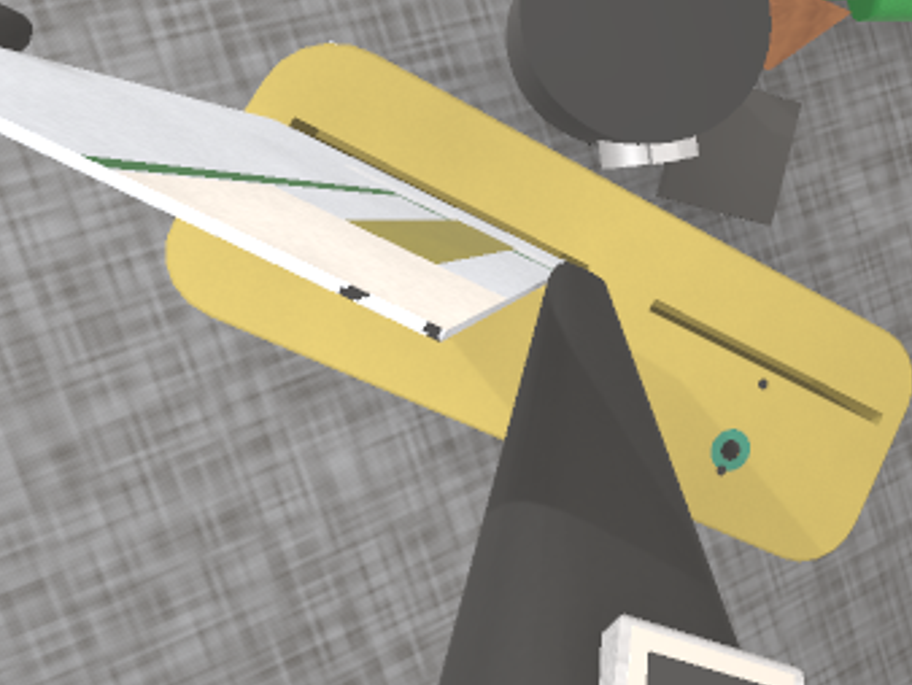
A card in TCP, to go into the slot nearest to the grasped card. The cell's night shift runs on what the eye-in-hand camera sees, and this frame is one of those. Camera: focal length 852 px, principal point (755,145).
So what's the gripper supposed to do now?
Tilt the card's back end 13.7 deg to the right and 4.0 deg toward the bottom of the picture, pivoting on its tip. Shift the card 3 mm to the right and 1 mm toward the bottom of the picture. Then push it straight in.
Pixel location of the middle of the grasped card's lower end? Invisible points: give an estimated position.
(425,195)
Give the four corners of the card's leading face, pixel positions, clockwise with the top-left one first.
(283,123), (566,261), (563,266), (280,128)
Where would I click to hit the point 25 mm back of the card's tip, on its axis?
(374,190)
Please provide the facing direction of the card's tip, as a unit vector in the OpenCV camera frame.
[-0.11, 0.09, 0.99]
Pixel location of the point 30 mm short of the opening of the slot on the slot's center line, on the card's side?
(447,211)
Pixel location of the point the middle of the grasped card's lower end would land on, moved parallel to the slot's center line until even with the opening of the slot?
(425,194)
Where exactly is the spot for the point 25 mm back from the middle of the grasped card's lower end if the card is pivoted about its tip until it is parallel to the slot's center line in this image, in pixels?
(421,202)
